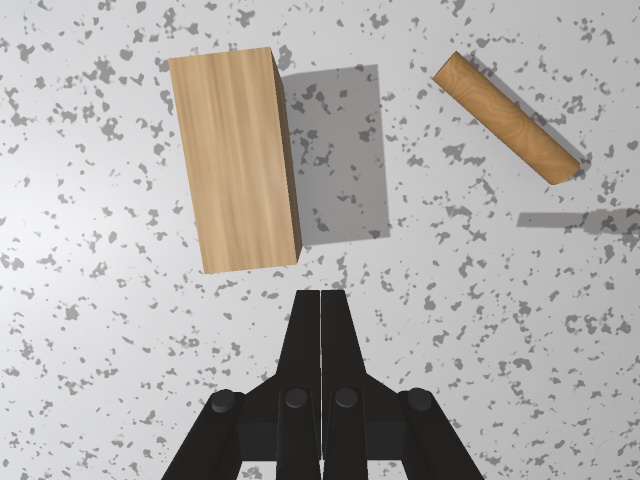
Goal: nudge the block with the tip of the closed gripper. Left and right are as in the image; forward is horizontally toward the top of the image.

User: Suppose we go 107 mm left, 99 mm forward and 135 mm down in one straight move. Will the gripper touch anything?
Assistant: Yes
